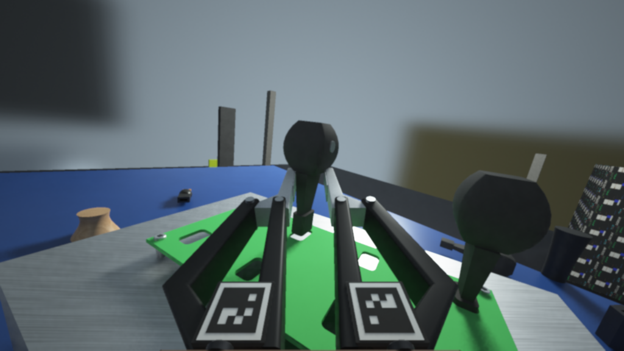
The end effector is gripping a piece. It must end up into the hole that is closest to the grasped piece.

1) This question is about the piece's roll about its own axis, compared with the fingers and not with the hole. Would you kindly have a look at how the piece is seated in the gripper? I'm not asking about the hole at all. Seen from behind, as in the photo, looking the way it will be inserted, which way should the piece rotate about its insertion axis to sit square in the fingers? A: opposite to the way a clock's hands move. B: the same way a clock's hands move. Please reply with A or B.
A

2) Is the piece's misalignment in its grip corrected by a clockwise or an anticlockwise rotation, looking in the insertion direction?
Anticlockwise

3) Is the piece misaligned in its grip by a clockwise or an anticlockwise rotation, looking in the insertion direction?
Clockwise
